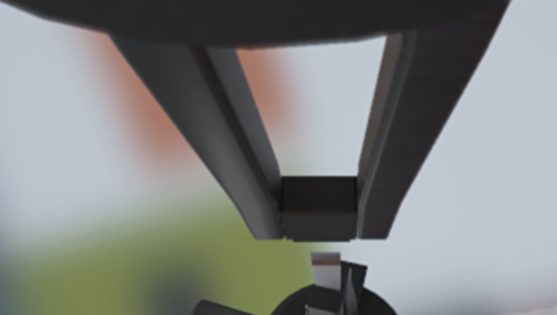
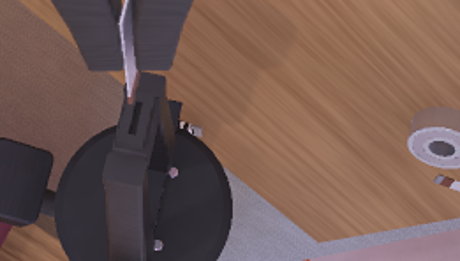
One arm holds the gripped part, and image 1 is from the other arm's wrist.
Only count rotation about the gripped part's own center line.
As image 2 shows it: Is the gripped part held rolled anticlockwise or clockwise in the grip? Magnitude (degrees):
13° clockwise
